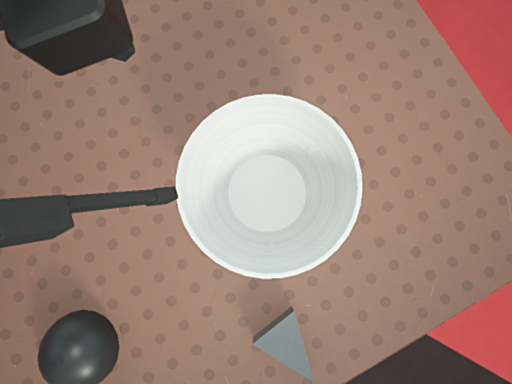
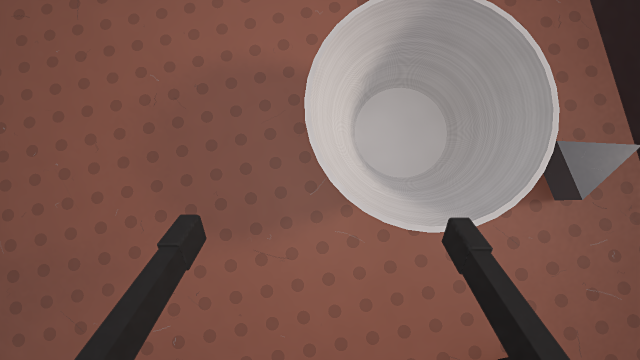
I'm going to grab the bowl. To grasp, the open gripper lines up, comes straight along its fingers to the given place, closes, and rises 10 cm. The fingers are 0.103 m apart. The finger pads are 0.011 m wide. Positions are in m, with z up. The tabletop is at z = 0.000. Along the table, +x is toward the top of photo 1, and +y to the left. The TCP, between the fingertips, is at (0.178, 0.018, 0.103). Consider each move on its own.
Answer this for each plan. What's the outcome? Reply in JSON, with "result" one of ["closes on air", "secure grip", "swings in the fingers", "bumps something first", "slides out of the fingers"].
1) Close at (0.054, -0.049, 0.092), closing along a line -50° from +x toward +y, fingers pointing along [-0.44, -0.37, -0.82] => {"result": "closes on air"}
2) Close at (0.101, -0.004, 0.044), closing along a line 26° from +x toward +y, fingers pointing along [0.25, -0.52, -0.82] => {"result": "closes on air"}
